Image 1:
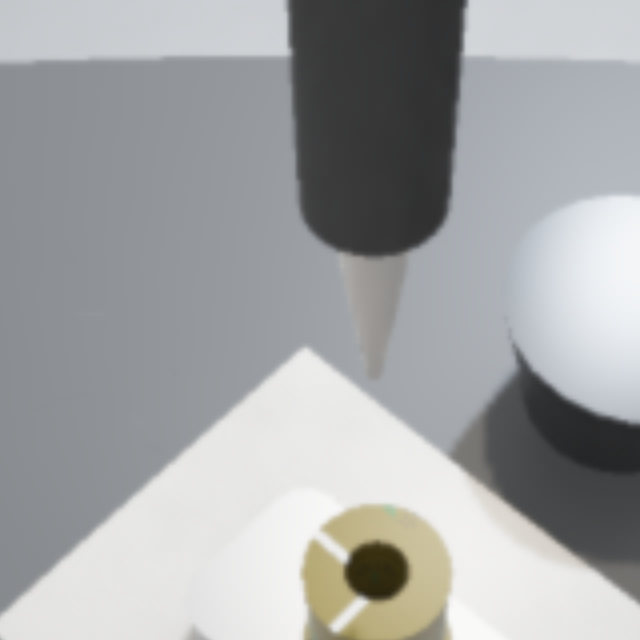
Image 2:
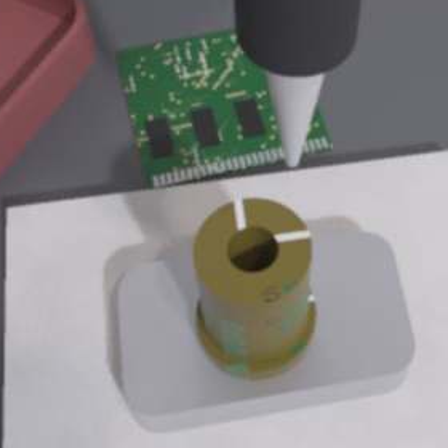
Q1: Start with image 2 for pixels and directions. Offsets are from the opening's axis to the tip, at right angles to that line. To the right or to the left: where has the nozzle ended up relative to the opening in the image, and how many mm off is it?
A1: To the right, 7.5 mm
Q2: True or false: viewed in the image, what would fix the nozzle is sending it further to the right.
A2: False
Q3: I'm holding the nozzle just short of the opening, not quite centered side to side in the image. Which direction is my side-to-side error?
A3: Rightward.
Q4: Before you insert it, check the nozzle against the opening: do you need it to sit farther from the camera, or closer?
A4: Farther
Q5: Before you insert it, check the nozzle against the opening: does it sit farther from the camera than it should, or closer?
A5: Closer
